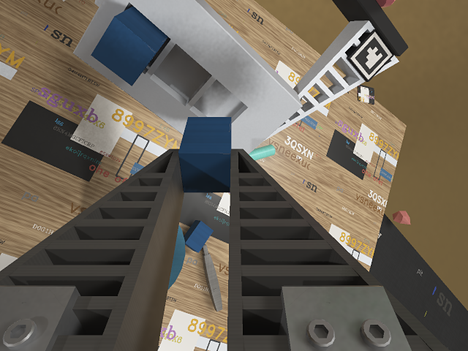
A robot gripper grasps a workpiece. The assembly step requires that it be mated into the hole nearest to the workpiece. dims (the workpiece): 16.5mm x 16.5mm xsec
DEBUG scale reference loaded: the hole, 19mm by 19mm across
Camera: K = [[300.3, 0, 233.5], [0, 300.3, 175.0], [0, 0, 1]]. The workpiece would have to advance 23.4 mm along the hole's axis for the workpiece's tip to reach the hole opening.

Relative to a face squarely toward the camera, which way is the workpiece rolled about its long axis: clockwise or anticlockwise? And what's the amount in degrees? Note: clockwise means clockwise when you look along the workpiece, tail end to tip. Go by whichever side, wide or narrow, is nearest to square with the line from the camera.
9° anticlockwise
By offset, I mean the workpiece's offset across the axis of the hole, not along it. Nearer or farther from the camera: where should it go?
nearer
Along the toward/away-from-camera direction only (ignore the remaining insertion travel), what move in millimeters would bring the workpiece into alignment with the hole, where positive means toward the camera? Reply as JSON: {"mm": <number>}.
{"mm": 1.5}
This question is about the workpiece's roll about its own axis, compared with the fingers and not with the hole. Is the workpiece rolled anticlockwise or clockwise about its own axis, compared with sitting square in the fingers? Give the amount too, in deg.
0°
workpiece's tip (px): [210, 135]
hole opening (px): [218, 108]
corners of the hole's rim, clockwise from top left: [216, 79], [248, 107], [220, 134], [189, 109]
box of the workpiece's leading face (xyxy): [188, 116, 231, 153]
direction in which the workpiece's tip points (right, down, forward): [0.00, -0.60, 0.80]
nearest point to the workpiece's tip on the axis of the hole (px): [216, 133]
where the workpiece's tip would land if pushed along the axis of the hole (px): [213, 110]
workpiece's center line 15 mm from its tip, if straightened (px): [208, 156]
